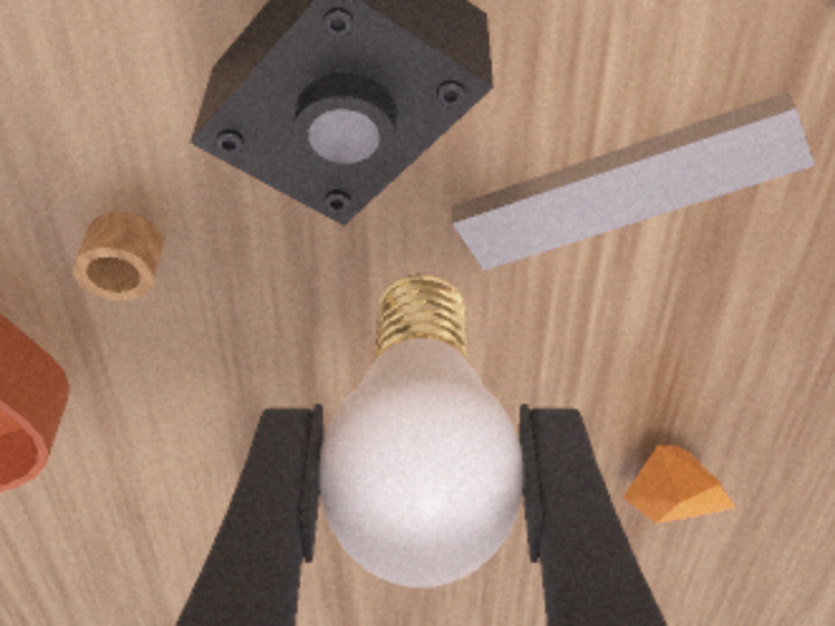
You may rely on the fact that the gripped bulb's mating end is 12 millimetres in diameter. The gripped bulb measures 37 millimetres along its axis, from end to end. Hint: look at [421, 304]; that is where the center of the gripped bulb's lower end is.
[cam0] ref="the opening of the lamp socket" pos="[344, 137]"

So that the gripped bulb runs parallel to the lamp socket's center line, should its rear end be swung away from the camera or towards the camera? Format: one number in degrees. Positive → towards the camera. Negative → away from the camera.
-8
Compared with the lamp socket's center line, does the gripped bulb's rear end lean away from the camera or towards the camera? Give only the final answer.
Towards
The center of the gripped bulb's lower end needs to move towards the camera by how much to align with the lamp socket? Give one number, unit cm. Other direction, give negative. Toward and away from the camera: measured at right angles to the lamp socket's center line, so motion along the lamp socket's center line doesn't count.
-0.84
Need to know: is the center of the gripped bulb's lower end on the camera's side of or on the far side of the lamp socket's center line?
Camera's side
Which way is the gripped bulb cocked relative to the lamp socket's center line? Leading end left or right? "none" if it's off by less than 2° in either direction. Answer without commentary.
none
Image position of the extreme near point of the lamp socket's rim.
[344, 109]
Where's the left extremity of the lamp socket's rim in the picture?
[308, 135]
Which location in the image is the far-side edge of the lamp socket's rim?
[343, 163]
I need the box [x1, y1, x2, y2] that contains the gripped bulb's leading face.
[379, 272, 463, 335]
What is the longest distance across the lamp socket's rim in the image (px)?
71
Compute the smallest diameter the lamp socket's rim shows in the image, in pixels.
53
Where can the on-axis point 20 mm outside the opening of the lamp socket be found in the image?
[335, 220]
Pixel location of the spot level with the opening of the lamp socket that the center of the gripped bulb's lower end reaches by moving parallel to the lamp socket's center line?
[422, 104]
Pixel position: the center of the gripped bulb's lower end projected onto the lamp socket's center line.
[322, 338]
